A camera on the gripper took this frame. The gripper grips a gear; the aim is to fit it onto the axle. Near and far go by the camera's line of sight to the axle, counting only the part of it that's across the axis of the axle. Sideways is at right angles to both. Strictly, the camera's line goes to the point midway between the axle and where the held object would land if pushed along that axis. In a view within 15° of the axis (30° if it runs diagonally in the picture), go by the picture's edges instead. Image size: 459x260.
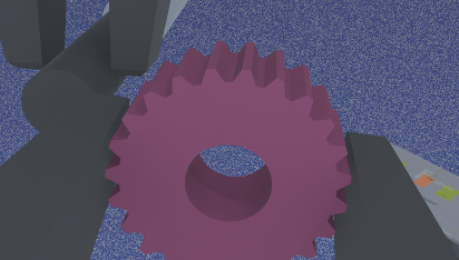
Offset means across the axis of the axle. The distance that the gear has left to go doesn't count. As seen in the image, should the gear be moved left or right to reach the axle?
Left

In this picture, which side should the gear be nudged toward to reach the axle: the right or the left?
It should be nudged toward the left.
